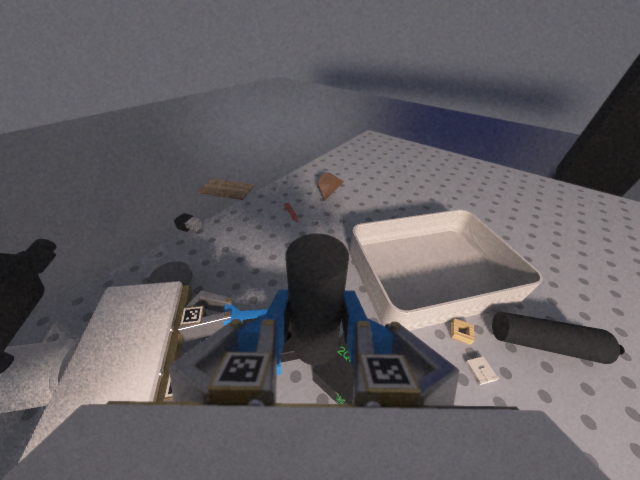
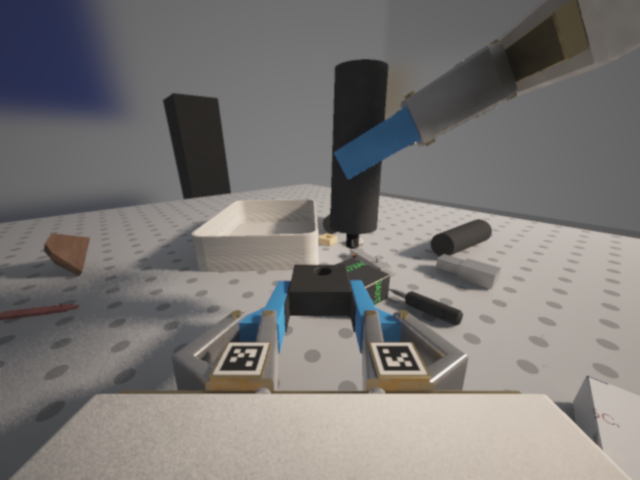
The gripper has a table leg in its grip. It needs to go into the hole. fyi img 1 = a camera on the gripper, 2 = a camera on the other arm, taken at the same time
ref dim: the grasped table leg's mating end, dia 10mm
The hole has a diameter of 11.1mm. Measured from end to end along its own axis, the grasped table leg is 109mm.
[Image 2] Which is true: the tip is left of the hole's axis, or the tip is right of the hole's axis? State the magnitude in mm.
Right, 20 mm
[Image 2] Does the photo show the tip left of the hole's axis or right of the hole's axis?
Right
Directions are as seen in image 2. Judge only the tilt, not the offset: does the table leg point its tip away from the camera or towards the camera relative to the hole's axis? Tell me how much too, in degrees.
0°
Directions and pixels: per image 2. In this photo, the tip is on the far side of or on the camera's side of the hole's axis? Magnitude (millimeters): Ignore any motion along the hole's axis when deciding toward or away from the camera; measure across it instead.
Far side, 24 mm
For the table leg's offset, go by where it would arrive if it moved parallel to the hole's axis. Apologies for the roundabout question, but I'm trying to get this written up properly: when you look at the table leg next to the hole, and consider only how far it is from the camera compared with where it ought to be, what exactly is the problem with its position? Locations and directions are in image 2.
It's too far from the camera
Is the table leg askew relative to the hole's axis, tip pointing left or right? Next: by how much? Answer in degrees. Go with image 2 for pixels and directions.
0°
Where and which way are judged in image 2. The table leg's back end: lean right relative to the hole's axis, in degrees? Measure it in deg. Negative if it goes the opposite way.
0
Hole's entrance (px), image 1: (285, 334)
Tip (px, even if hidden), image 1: (315, 350)
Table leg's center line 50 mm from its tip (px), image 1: (316, 317)
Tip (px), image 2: (352, 246)
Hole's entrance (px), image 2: (322, 271)
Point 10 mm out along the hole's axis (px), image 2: (322, 257)
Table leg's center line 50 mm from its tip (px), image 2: (355, 175)
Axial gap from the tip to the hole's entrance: 8 mm
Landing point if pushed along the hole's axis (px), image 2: (351, 256)
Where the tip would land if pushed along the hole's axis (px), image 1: (315, 354)
